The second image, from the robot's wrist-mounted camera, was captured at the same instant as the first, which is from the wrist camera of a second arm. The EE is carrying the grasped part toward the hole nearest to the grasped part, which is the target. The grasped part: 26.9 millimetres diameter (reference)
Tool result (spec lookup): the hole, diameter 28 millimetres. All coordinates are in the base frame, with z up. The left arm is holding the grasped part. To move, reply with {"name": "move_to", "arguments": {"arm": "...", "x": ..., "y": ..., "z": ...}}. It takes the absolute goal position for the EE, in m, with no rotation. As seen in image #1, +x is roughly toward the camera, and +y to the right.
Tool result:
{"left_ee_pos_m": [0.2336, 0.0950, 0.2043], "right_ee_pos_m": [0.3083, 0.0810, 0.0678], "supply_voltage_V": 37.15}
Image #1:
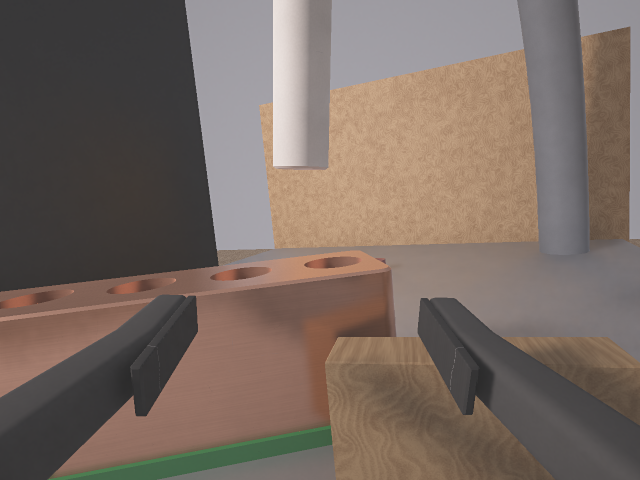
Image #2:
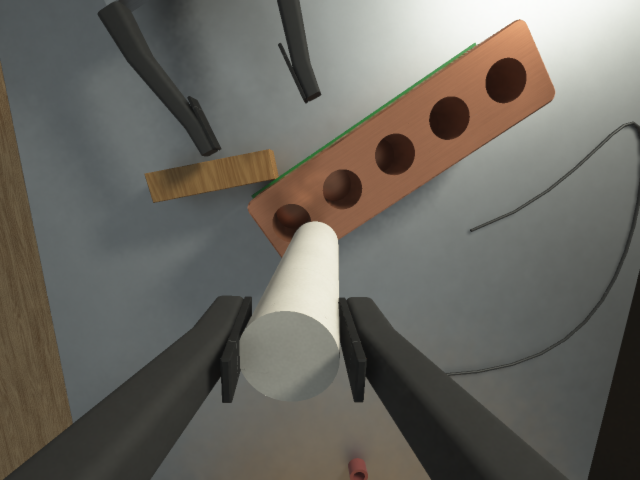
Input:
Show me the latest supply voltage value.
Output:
37.15 V

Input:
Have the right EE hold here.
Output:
{"name": "move_to", "arguments": {"arm": "right", "x": 0.3083, "y": 0.0810, "z": 0.0678}}
